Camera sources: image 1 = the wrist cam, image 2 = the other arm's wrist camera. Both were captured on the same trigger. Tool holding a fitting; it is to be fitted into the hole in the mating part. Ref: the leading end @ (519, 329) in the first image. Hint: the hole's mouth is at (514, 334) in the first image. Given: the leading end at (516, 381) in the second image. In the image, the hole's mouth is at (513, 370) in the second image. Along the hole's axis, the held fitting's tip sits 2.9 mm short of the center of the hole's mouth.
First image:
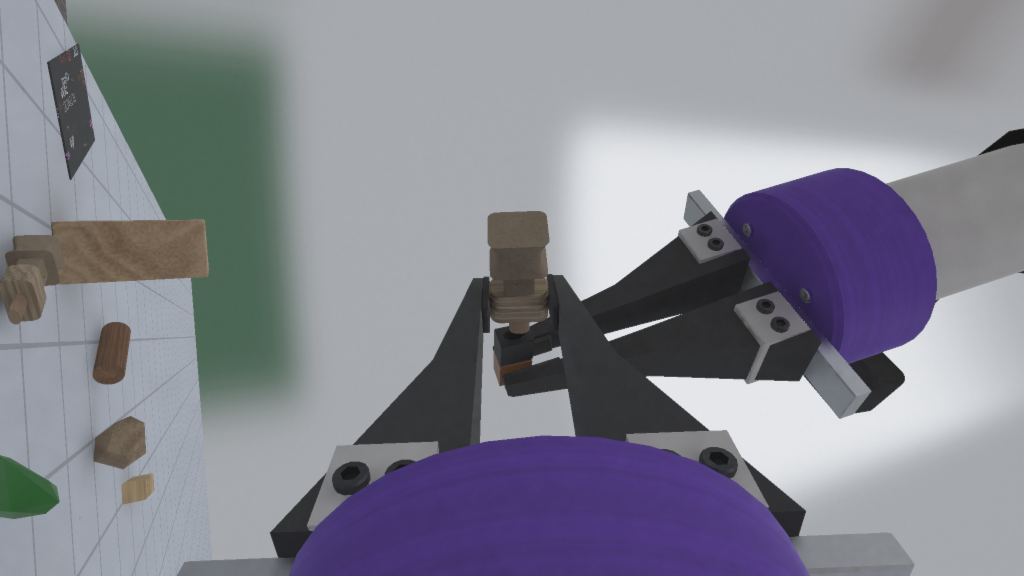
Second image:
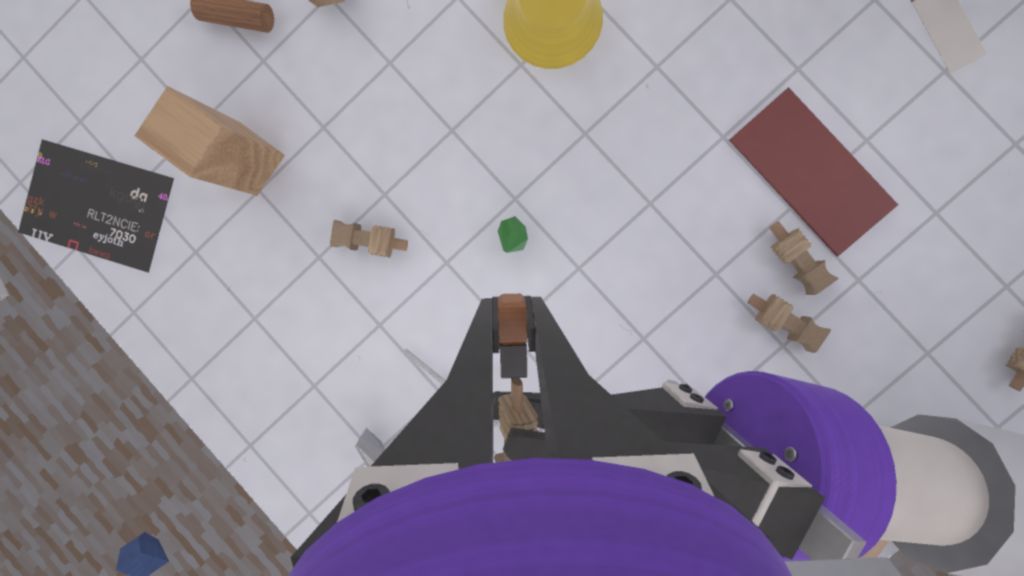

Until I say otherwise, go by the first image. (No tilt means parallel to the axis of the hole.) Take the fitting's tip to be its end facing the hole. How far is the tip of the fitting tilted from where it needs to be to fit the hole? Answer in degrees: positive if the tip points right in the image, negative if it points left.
+3°
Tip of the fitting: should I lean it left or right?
Left.
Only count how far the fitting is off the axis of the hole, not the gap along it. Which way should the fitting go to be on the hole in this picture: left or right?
left
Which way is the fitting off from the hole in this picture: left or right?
right
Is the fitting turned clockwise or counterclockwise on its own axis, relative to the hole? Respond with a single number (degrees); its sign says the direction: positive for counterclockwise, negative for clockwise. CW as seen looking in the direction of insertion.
-15
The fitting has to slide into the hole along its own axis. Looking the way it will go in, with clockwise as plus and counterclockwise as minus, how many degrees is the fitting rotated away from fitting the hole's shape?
+15°
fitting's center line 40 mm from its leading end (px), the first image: (517, 238)
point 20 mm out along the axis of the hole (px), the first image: (517, 292)
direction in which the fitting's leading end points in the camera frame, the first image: [0.02, 0.67, 0.74]
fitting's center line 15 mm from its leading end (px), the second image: (517, 422)
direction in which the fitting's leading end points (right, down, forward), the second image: [-0.02, -0.94, -0.34]
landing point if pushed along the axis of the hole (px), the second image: (516, 372)
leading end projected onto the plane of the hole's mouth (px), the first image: (519, 335)
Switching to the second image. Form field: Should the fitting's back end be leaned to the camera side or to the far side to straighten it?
The back end should be leaned 3° to the camera side.
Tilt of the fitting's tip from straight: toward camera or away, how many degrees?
Toward, 3°
